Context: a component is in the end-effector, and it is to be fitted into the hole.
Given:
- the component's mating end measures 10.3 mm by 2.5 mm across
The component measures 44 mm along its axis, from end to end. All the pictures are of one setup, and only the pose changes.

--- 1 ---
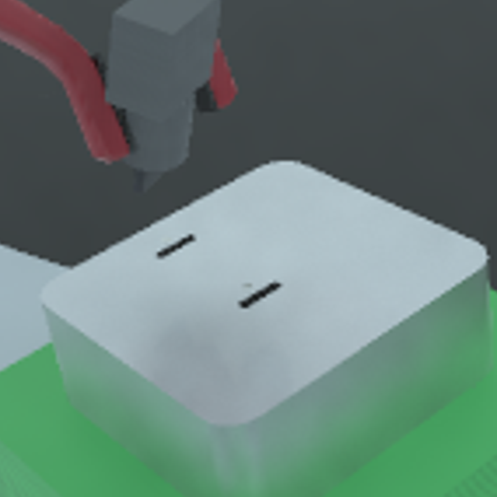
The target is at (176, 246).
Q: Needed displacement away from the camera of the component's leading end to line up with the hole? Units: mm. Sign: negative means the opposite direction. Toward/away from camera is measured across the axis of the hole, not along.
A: 2.7

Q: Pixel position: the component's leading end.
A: (148, 181)

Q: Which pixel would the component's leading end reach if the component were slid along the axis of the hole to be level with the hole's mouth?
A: (163, 255)

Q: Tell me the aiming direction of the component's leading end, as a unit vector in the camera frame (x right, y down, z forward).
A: [-0.13, 0.81, 0.58]

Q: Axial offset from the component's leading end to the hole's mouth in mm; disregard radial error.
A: 19.2 mm

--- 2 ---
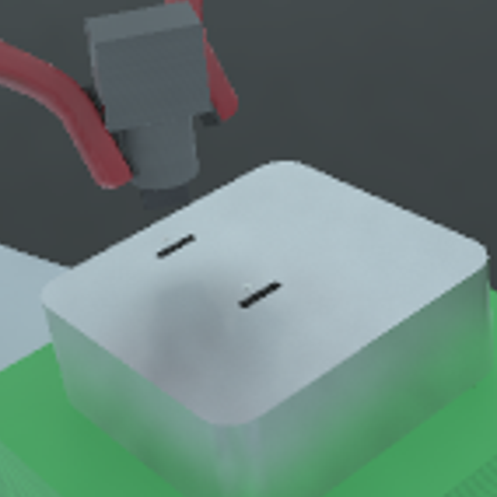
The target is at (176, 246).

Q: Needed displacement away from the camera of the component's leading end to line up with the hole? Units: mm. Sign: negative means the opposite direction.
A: -0.1

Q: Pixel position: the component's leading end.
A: (167, 203)

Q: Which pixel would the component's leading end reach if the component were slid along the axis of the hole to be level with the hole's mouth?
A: (176, 246)

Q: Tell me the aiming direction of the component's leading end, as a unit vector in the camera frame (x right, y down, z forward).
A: [0.09, 0.86, 0.50]

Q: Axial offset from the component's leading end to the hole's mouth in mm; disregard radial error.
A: 11.2 mm

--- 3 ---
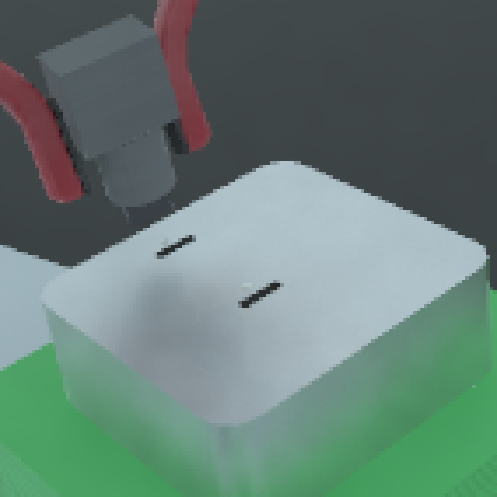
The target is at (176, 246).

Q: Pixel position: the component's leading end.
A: (151, 216)

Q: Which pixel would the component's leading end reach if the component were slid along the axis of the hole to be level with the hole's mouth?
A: (158, 249)

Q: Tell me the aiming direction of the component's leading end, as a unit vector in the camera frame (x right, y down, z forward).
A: [0.22, 0.82, 0.54]

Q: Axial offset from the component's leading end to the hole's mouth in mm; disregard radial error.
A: 8.7 mm

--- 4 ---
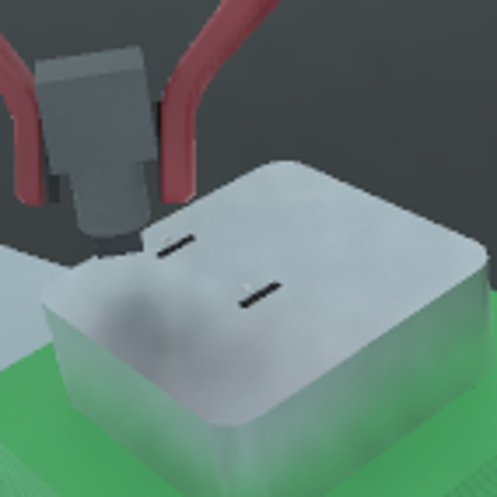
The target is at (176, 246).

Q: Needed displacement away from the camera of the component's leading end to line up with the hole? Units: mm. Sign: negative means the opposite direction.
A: 7.2

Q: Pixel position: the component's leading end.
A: (120, 252)

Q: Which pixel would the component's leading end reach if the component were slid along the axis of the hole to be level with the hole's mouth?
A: (125, 275)

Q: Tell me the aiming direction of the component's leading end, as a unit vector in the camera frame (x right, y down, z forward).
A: [0.11, 0.90, 0.43]

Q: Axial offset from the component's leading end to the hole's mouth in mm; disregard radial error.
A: 6.0 mm

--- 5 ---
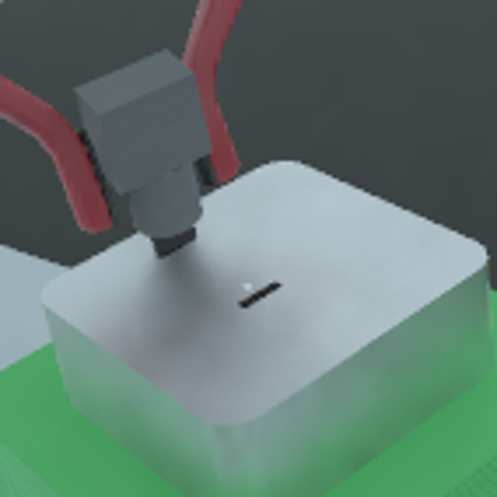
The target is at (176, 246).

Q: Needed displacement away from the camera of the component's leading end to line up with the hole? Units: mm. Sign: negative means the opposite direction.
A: 0.1

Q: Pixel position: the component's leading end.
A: (175, 244)

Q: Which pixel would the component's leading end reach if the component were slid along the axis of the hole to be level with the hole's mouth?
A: (176, 246)

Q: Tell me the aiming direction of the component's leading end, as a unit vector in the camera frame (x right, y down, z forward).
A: [0.17, 0.79, 0.58]

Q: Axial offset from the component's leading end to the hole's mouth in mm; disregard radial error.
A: 0.6 mm

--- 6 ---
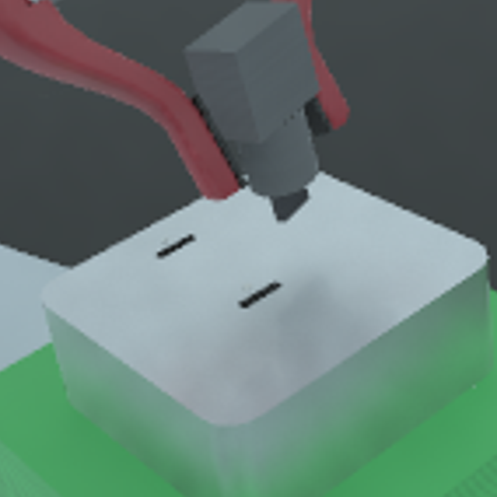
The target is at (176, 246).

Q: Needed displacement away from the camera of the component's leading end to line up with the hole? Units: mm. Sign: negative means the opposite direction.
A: 9.8

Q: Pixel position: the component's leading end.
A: (293, 210)

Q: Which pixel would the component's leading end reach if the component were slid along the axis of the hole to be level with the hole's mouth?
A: (299, 248)

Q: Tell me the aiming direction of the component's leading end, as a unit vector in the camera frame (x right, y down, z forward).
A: [0.26, 0.85, 0.46]

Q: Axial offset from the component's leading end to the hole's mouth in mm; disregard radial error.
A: 10.0 mm

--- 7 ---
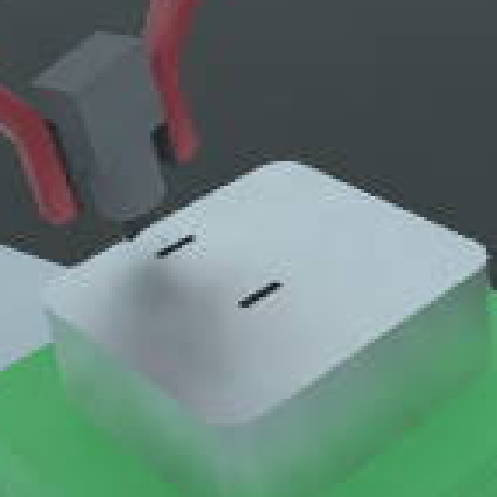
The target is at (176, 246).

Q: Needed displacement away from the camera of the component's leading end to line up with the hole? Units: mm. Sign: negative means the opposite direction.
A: -3.6

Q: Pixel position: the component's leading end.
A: (141, 227)

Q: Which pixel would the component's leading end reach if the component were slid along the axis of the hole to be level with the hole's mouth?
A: (145, 244)

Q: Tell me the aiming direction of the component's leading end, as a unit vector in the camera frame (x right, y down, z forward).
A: [0.22, 0.81, 0.54]

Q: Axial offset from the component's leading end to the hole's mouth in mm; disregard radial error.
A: 4.5 mm

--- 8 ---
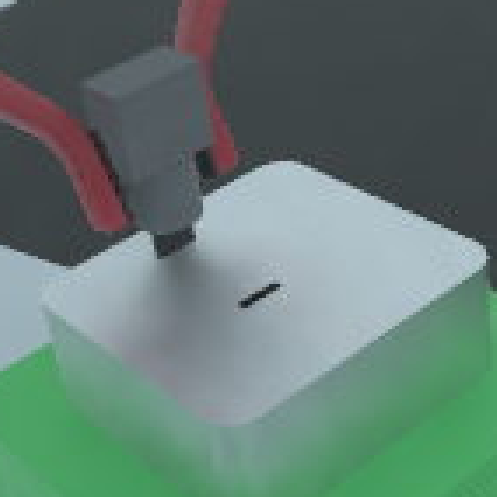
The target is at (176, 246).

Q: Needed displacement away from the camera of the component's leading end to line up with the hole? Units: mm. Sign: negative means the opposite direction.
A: 0.0

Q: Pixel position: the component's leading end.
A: (175, 245)

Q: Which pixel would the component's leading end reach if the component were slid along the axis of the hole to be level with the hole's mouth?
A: (176, 246)

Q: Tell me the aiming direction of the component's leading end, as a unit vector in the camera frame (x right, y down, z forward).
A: [0.15, 0.86, 0.49]

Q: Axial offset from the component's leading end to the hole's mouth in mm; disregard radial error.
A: 0.1 mm
